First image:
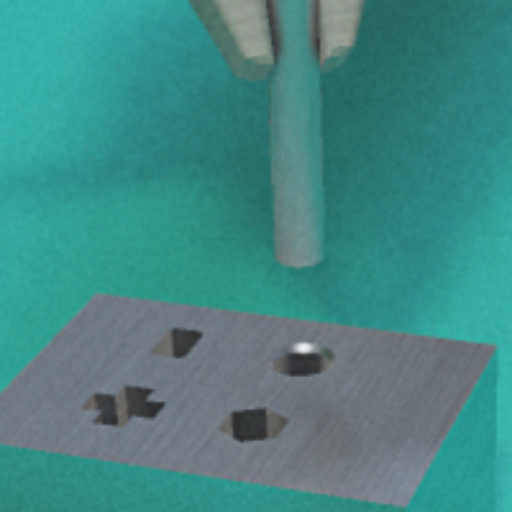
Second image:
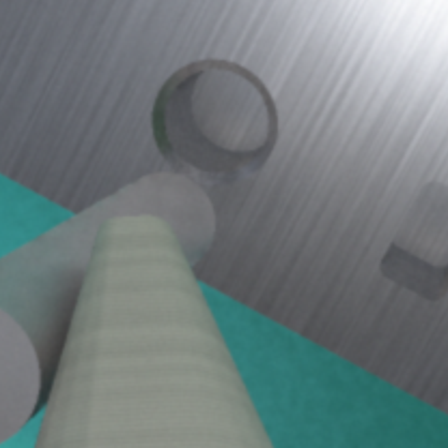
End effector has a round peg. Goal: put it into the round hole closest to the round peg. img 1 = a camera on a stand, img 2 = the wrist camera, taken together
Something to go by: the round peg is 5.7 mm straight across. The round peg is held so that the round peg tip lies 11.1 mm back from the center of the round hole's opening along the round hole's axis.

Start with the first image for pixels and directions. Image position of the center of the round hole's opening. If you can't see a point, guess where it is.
(301, 359)

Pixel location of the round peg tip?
(300, 255)

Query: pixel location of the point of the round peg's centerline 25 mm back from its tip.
(292, 42)

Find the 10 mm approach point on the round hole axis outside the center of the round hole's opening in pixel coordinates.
(297, 280)

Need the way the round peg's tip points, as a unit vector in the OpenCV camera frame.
[0.01, 0.80, 0.60]

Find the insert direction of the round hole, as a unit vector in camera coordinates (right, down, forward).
[0.02, 0.82, 0.57]

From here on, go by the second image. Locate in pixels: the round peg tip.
(165, 222)

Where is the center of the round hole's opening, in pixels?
(214, 122)

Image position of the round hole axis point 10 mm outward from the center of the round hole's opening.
(183, 146)

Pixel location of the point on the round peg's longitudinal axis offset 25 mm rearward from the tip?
(38, 316)

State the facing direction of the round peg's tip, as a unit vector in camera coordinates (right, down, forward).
[0.08, -0.18, 0.98]

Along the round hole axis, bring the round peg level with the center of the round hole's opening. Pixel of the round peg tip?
(201, 187)

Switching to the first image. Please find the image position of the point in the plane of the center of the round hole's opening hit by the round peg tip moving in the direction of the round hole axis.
(304, 342)

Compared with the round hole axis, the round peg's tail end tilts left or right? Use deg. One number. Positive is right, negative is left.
0.6

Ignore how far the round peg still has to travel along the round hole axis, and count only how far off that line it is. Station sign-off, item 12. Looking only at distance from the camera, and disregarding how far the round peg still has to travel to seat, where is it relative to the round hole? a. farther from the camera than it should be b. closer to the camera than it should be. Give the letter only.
a

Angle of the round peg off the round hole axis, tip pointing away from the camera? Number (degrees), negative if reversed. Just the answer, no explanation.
2.1

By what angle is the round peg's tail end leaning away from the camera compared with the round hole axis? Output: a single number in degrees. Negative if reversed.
-2.1

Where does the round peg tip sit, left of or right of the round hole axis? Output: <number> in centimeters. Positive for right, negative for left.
0.0
